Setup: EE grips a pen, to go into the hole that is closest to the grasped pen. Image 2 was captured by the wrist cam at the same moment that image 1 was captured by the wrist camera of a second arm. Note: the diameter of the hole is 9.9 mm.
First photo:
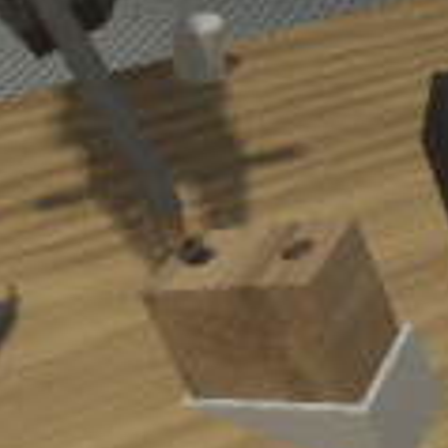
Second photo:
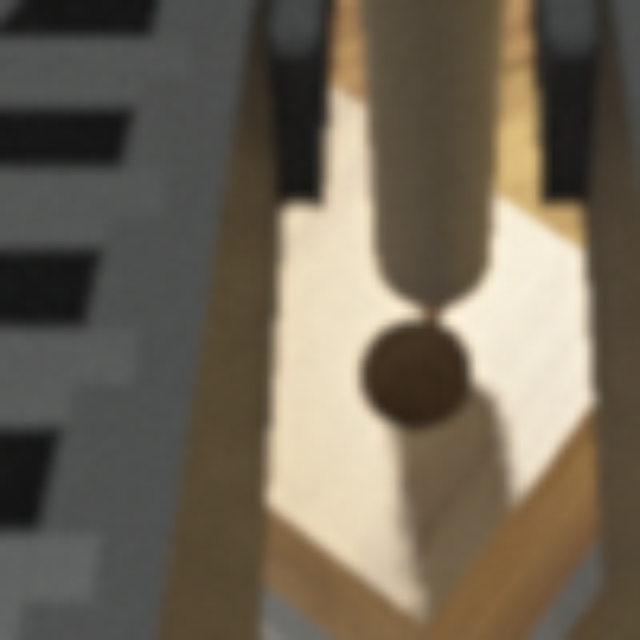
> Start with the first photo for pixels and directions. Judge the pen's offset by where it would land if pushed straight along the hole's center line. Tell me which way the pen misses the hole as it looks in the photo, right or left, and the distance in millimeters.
Left, 2.0 millimeters
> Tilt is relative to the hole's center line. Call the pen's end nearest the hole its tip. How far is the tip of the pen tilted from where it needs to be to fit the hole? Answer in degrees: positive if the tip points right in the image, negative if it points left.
+4°
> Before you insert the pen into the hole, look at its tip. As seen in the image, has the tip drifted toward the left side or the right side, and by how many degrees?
The right side, 4 degrees
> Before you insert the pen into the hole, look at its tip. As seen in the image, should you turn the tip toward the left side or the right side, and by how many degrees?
The left side, 4 degrees
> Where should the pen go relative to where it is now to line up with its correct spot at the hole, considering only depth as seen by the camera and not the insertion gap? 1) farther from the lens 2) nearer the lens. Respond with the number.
1
